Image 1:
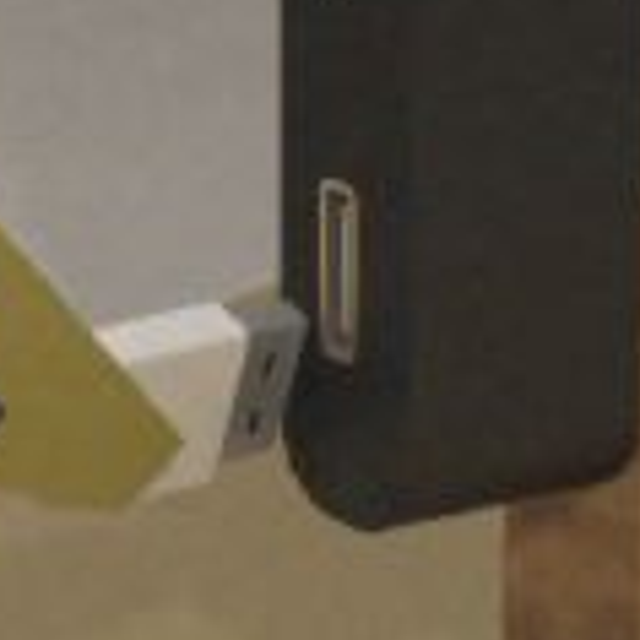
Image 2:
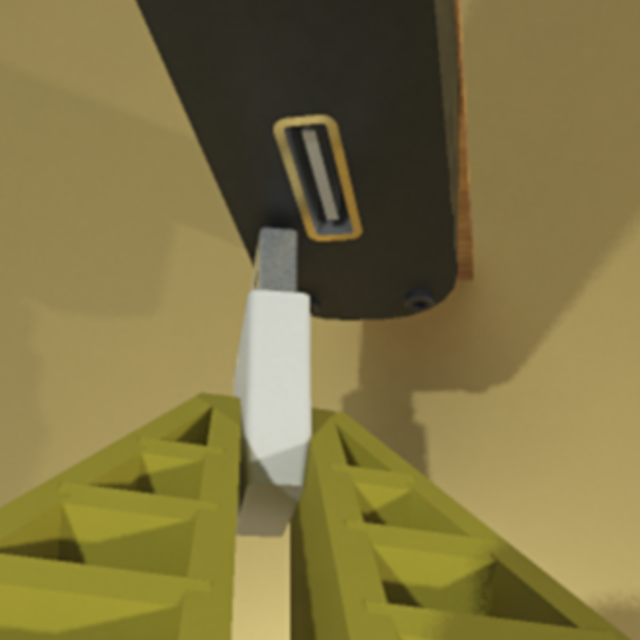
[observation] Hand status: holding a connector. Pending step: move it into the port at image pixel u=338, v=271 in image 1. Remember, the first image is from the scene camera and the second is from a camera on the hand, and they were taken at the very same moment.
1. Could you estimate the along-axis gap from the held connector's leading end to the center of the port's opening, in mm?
1.6 mm
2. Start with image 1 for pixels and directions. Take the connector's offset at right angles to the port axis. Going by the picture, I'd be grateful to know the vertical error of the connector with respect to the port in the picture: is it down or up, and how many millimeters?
Down, 10.8 mm
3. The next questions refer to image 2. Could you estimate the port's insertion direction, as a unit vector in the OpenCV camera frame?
[0.10, -0.90, 0.42]
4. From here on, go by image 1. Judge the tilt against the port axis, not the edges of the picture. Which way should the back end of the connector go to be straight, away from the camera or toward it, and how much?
Away from the camera, 5 degrees.
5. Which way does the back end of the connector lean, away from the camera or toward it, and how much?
Toward the camera, 5 degrees.
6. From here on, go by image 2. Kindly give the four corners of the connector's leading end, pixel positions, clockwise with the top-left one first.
(260, 226), (297, 229), (277, 311), (246, 309)
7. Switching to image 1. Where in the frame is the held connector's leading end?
(280, 375)
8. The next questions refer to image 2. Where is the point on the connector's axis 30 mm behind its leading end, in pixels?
(267, 478)
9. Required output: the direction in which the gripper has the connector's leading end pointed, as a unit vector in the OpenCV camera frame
[0.01, -0.90, 0.44]
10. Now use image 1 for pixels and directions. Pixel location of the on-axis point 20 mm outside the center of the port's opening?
(195, 298)
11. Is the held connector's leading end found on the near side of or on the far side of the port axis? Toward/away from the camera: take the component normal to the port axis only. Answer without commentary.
far side
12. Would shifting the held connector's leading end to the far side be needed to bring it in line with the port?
no
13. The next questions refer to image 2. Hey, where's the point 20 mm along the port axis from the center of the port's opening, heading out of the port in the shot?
(307, 329)
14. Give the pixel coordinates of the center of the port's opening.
(321, 183)
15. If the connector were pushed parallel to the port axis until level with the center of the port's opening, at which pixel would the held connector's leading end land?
(271, 262)
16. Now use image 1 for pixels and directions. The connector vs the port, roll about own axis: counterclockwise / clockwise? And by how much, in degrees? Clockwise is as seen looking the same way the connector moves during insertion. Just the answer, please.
clockwise, 21°
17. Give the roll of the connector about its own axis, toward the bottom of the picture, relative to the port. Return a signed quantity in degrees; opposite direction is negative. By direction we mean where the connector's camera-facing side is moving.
21
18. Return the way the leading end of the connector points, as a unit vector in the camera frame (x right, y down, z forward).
[0.78, -0.19, 0.59]
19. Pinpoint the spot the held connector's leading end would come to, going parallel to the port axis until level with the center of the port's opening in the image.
(291, 373)
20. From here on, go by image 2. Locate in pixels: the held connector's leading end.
(269, 272)
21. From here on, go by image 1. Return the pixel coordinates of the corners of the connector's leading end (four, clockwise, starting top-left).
(286, 298), (309, 319), (274, 451), (251, 430)
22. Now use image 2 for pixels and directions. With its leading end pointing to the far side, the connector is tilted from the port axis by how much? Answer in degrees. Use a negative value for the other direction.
1
